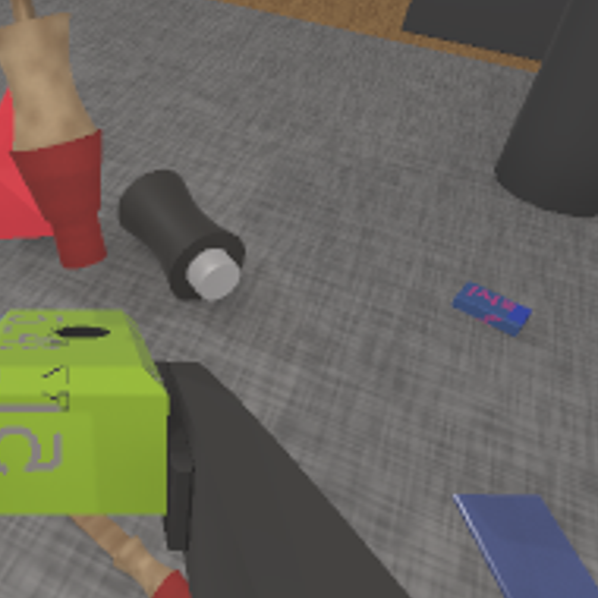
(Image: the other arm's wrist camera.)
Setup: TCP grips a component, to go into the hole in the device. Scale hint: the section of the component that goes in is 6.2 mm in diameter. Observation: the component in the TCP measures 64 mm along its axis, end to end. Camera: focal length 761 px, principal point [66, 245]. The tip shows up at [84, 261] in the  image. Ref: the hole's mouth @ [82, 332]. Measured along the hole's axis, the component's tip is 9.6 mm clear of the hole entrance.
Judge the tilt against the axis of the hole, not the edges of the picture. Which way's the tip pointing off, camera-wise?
Away from the camera.
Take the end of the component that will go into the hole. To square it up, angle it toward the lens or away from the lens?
Toward the lens
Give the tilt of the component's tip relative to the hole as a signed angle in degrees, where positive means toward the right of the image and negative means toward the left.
+13°
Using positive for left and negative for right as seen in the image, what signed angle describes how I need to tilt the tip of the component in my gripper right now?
13°
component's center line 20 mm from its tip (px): [48, 111]
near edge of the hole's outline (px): [82, 338]
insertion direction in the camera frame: [0.00, 0.99, 0.11]
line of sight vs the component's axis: 75°
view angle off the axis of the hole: 77°
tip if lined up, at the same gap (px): [82, 260]
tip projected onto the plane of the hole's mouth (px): [84, 332]
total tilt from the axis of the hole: 15°
